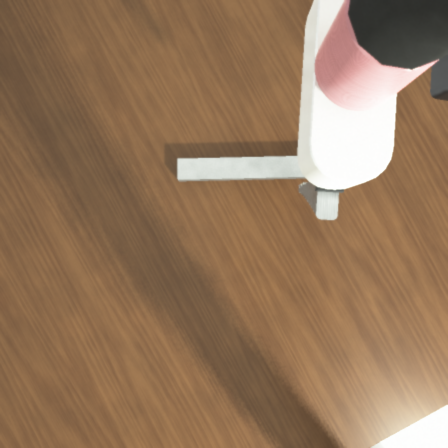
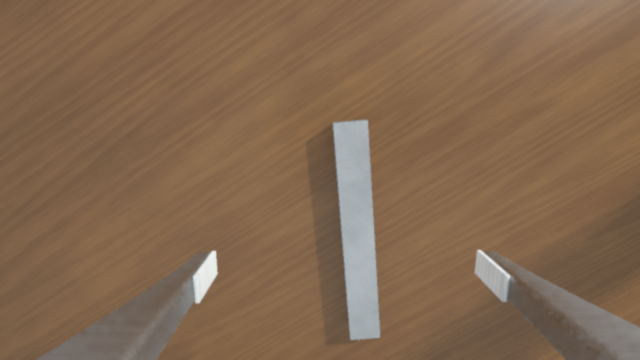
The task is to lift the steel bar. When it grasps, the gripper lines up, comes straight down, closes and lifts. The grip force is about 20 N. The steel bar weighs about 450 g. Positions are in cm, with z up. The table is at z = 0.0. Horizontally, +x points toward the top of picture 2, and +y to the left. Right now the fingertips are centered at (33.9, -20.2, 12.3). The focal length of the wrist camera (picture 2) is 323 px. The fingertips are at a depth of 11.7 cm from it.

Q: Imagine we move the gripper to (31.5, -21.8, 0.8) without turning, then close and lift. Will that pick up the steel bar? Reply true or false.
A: true
